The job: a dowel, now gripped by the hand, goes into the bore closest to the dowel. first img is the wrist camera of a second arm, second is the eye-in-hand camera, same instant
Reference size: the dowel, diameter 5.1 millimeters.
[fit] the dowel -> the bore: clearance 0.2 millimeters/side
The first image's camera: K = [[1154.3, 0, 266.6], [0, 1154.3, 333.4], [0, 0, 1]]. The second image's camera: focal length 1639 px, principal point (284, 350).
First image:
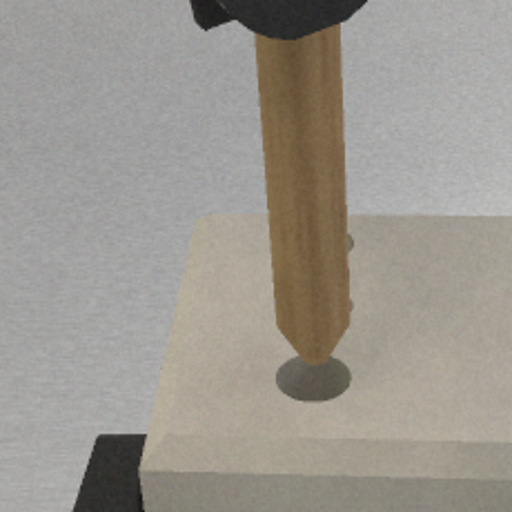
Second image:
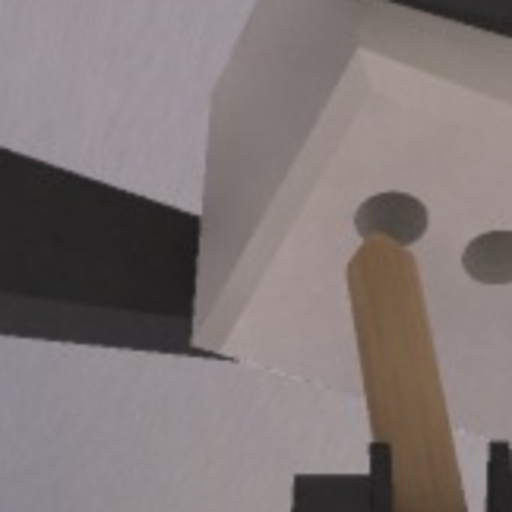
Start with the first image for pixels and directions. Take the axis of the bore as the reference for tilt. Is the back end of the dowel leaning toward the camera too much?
No
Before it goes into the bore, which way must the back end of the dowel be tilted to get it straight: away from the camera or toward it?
The back end must be tilted 5° toward the camera.
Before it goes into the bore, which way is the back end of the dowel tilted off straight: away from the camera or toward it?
The back end is tilted 5° away from the camera.
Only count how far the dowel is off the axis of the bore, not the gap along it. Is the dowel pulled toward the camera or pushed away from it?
pulled
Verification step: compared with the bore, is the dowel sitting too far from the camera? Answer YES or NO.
NO
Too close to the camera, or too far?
Too close.
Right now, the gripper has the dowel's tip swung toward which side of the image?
Right
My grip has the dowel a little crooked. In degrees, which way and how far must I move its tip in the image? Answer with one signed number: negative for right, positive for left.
2°
